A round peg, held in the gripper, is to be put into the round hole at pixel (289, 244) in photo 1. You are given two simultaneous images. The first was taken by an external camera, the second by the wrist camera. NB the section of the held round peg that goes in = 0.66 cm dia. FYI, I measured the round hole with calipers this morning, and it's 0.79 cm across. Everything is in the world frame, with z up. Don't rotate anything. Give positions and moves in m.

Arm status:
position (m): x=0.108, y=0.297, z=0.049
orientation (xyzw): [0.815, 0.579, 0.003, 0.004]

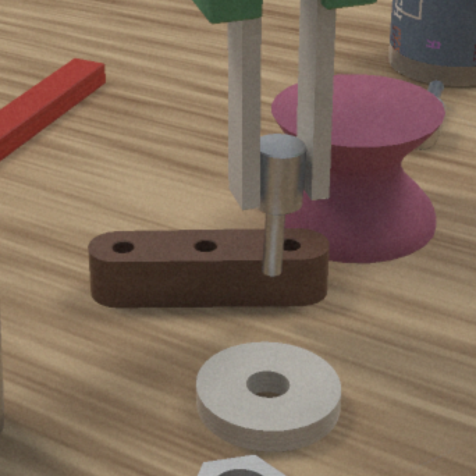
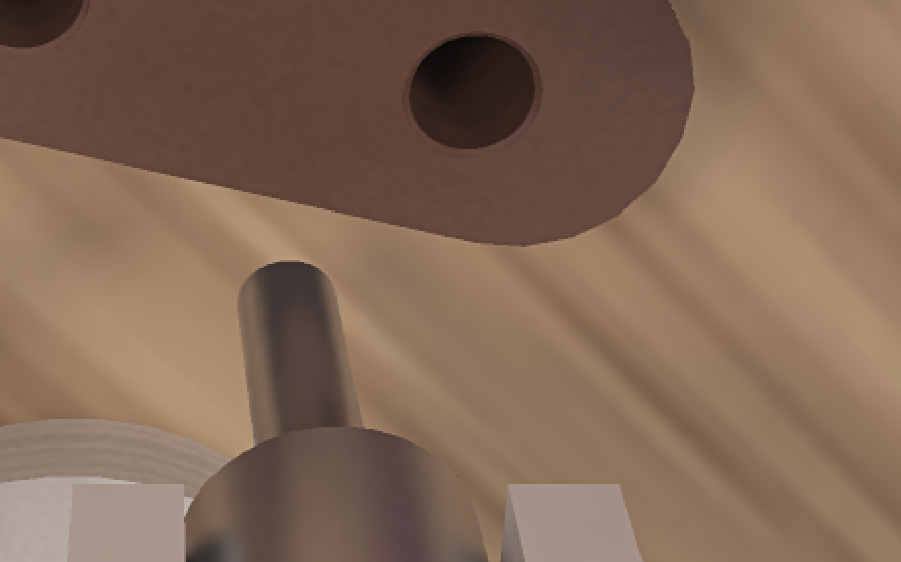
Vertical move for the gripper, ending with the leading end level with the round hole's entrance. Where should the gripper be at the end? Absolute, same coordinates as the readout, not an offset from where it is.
x=0.108, y=0.297, z=0.049
